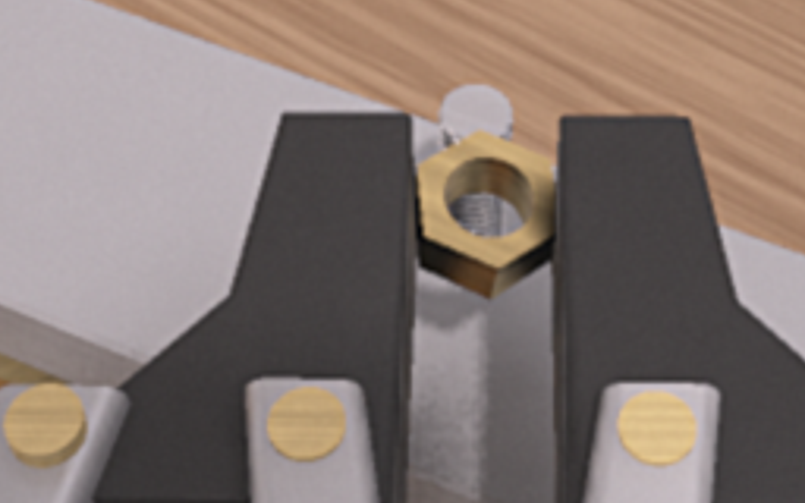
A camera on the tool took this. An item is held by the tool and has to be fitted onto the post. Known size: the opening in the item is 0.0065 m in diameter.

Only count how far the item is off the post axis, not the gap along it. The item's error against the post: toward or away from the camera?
Toward
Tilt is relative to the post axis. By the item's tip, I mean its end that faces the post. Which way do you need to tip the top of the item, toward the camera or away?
away
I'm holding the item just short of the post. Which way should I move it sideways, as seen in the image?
Left.
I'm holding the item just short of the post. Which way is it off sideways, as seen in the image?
Right.
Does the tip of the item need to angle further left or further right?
Further right
